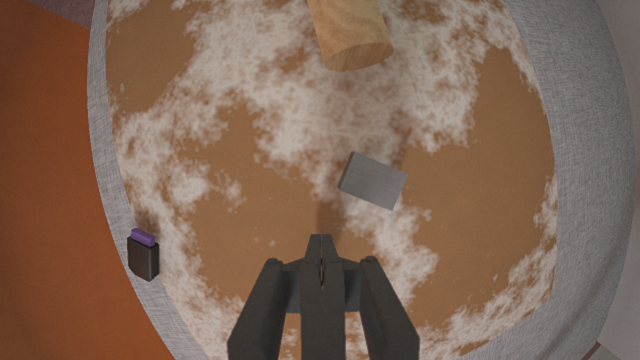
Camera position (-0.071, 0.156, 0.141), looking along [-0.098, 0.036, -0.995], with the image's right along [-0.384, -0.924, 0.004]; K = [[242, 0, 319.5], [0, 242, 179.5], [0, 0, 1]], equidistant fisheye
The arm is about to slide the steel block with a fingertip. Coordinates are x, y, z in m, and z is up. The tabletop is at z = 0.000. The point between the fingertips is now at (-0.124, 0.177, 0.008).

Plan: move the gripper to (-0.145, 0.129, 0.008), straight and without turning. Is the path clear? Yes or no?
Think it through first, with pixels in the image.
Path of the gripper's tip: (321, 251) to (405, 250)
Height above the table: 0.008 m to 0.008 m
Nothing is in the way.
Answer: Yes
